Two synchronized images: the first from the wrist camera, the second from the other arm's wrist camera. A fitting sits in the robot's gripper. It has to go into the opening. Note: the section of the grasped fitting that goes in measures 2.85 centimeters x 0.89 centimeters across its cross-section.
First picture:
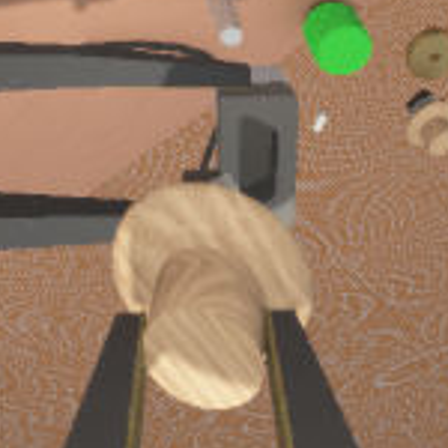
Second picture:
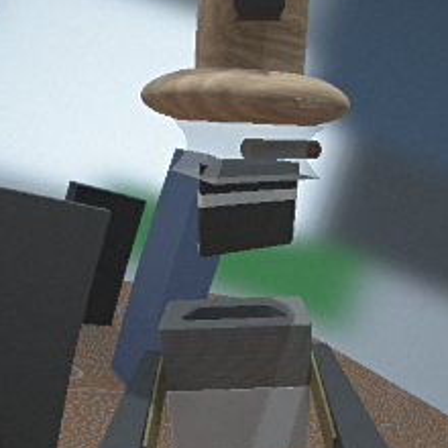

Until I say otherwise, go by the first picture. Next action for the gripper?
Swing the fitting's tail end 6 degrees to the right and 3 degrees nearer to the camera, pivoting on its tip. Turn it 31 degrees clockwise, as seen from its tail end. Shift the fitting 12 mm to the right. Then guide it straight in.
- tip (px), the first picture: x=223, y=202
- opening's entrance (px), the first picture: x=258, y=165
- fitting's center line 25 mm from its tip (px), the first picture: x=216, y=251
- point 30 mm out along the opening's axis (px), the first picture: x=267, y=205
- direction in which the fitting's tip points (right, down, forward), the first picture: [0.05, -0.55, 0.83]
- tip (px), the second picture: x=240, y=245
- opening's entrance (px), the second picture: x=234, y=310
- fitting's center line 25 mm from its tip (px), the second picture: x=245, y=149
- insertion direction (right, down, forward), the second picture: [0.02, 0.93, 0.38]
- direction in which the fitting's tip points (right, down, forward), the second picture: [-0.06, 0.89, 0.46]
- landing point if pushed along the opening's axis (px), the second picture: x=243, y=325
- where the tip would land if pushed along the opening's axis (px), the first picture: x=220, y=172
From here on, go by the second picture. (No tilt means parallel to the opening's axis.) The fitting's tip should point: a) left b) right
b
